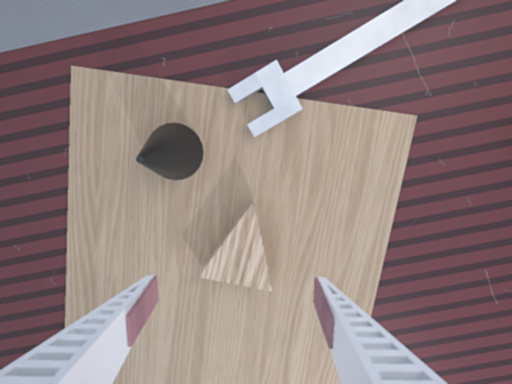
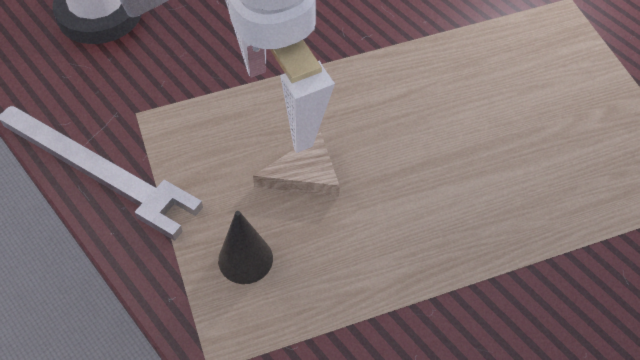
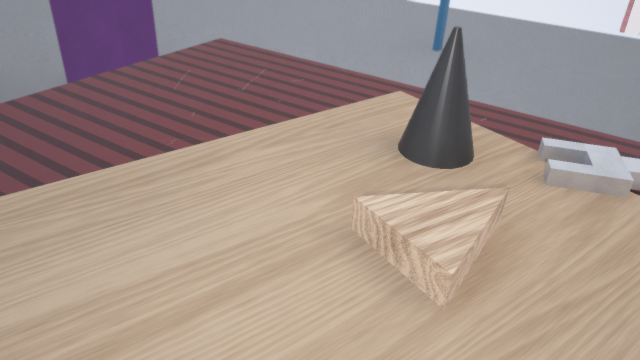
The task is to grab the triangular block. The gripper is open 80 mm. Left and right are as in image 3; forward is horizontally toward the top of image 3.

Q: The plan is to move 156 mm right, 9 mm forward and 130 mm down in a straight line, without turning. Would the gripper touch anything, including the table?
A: Yes
